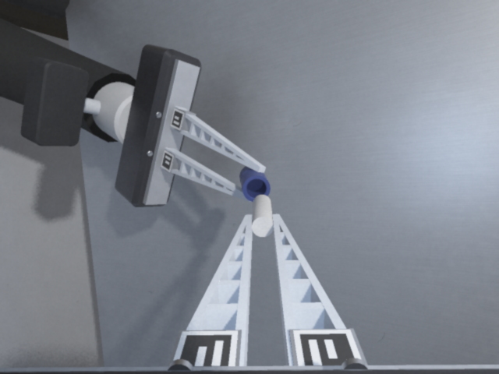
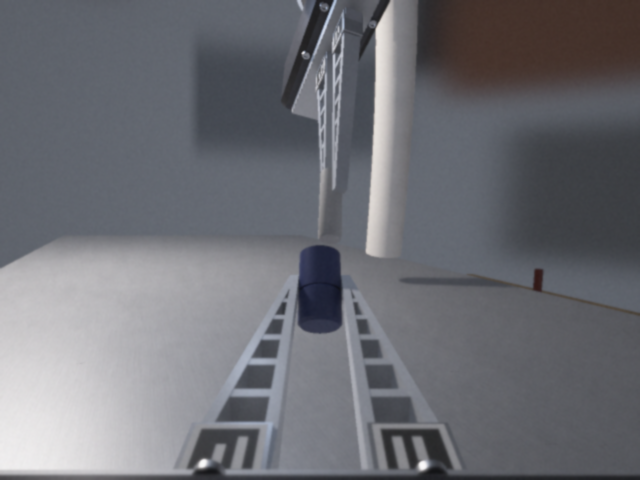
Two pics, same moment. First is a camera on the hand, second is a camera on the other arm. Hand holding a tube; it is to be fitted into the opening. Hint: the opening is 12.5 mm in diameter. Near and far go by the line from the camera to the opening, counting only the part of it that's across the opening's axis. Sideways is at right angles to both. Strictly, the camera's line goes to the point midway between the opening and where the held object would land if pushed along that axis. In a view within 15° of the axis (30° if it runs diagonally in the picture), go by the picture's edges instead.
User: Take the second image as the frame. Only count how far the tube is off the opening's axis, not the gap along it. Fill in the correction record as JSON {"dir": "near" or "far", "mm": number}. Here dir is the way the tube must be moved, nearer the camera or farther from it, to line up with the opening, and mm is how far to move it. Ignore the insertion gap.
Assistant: {"dir": "near", "mm": 4}

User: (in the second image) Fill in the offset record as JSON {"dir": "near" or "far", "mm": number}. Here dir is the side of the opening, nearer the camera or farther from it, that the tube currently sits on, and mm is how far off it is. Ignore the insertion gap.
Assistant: {"dir": "far", "mm": 4}

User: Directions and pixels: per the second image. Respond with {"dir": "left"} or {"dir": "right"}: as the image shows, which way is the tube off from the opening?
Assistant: {"dir": "right"}

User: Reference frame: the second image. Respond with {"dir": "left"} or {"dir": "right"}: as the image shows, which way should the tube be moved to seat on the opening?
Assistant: {"dir": "left"}

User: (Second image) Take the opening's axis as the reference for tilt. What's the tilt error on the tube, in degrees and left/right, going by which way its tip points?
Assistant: 2° left

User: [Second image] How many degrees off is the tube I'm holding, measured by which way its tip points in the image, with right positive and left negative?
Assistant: -2°

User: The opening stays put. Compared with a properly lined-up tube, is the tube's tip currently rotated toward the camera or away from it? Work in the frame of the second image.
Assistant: The tip is rotated 7° away from the camera.

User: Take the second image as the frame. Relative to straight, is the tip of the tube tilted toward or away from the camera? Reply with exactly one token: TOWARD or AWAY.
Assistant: AWAY

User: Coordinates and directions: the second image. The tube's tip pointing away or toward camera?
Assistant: away
